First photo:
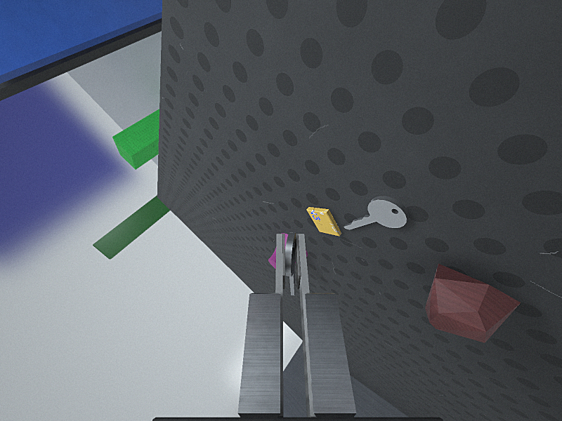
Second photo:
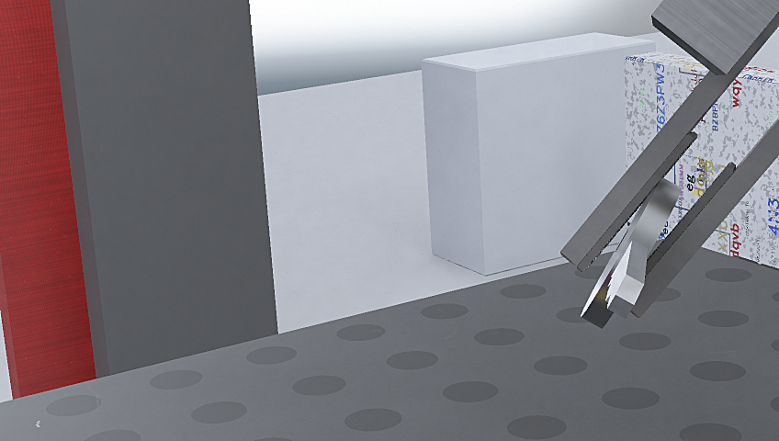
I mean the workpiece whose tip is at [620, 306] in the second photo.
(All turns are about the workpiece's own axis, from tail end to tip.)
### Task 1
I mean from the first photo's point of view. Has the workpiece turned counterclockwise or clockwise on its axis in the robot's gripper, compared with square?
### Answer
clockwise

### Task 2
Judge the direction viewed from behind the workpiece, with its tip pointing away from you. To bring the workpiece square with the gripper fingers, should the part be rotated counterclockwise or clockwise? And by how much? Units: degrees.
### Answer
counterclockwise, 9.9 deg

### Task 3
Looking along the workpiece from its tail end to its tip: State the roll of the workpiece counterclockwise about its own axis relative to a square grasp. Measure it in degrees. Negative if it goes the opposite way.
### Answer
-9.9

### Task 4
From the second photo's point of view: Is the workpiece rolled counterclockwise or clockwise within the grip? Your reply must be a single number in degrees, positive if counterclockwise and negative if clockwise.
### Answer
9.9
